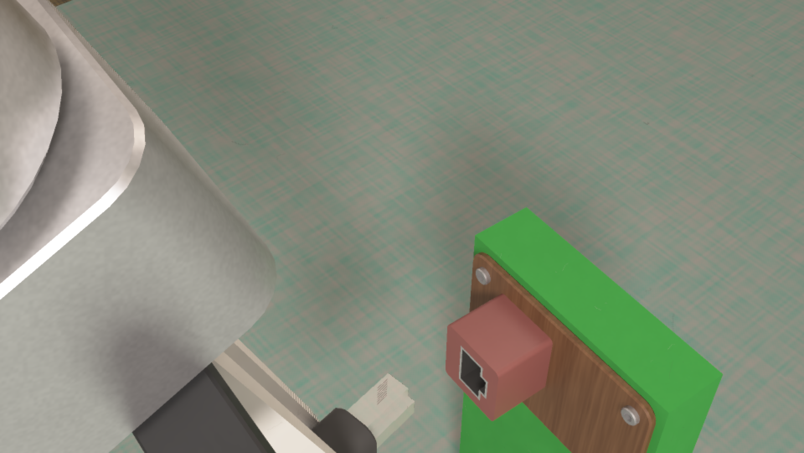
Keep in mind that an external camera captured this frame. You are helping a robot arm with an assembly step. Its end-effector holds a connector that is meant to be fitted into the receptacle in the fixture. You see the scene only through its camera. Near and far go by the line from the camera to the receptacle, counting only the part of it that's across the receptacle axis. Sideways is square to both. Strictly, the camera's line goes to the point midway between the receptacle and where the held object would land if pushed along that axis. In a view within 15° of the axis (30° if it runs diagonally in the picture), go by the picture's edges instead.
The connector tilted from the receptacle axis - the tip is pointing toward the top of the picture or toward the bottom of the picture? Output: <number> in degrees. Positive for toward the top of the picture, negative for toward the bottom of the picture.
11
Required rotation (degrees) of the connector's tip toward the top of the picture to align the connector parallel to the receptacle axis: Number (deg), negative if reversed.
-11
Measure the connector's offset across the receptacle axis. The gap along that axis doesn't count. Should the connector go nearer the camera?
Yes
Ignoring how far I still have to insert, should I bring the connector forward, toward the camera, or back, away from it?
I should bring it forward.
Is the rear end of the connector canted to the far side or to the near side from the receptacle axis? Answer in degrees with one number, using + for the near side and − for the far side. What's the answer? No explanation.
6
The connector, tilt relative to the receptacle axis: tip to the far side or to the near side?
far side
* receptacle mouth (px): (470, 373)
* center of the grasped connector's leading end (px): (398, 393)
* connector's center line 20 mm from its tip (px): (342, 446)
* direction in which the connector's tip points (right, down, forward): [0.66, -0.53, 0.53]
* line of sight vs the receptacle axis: 66°
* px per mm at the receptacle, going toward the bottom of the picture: 4.0
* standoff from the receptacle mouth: 19.1 mm
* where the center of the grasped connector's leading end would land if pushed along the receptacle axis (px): (458, 356)
